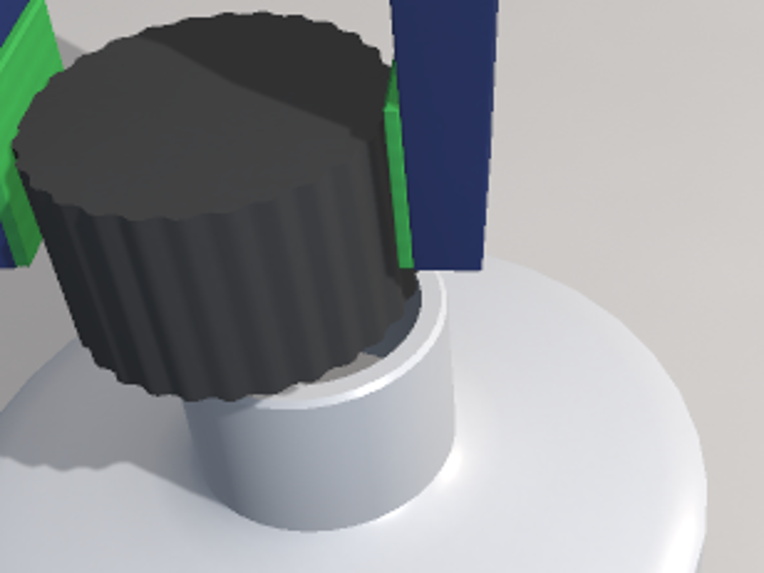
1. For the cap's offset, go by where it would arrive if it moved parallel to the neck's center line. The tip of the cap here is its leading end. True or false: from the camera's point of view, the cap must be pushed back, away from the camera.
False
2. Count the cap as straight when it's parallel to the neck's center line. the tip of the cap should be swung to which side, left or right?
left
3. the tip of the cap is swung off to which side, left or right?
right
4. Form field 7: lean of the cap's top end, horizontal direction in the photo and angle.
Left, 2°
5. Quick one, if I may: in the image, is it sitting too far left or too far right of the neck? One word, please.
left
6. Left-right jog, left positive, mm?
-4 mm
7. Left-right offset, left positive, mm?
4 mm
